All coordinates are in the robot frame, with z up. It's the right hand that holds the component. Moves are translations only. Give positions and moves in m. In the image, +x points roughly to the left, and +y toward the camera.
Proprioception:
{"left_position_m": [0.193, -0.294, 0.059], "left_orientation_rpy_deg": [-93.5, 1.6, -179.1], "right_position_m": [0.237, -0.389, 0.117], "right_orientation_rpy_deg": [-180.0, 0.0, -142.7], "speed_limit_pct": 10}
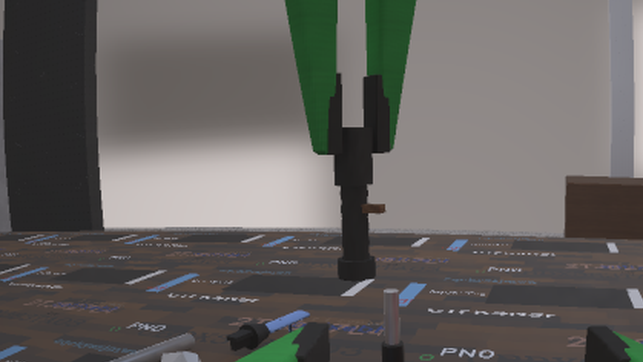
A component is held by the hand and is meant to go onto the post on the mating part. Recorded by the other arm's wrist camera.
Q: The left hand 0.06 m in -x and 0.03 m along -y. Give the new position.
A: [0.133, -0.324, 0.059]
